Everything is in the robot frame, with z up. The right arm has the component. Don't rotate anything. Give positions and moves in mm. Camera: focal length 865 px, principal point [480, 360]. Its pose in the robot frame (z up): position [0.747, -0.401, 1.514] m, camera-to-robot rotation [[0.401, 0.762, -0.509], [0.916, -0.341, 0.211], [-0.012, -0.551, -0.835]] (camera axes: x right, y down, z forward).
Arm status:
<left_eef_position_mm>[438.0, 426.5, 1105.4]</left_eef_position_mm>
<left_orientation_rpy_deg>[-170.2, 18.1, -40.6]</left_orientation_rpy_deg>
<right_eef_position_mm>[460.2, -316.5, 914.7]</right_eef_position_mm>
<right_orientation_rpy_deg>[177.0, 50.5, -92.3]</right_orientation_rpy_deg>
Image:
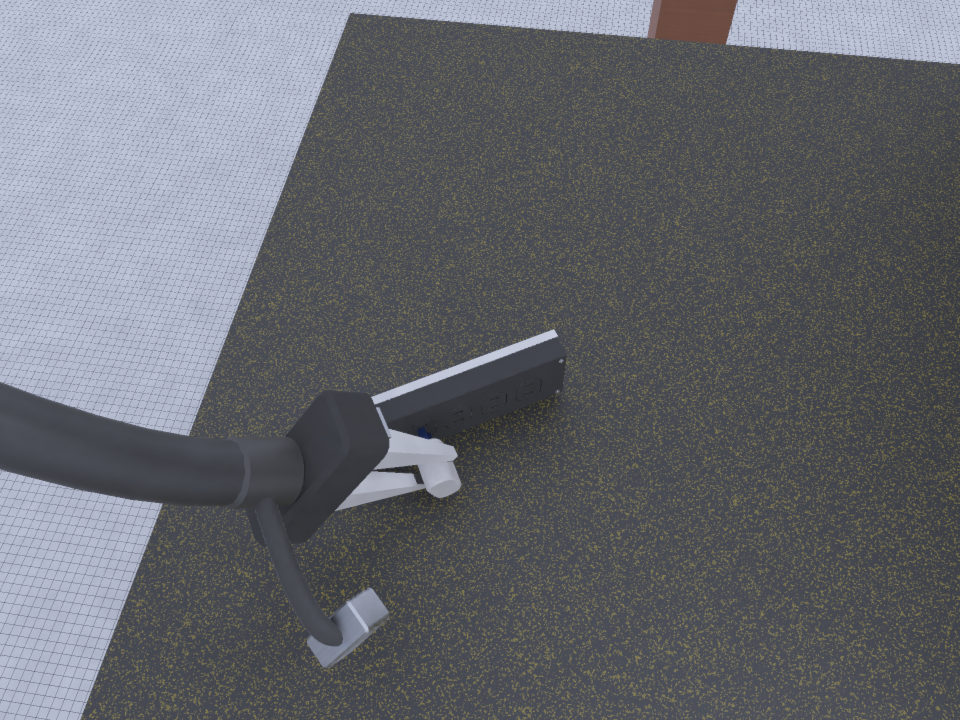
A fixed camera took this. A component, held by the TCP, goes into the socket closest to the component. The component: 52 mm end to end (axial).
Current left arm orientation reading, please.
[-170.2, 18.1, -40.6]
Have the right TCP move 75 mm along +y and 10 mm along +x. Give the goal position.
[470.2, -241.5, 914.7]
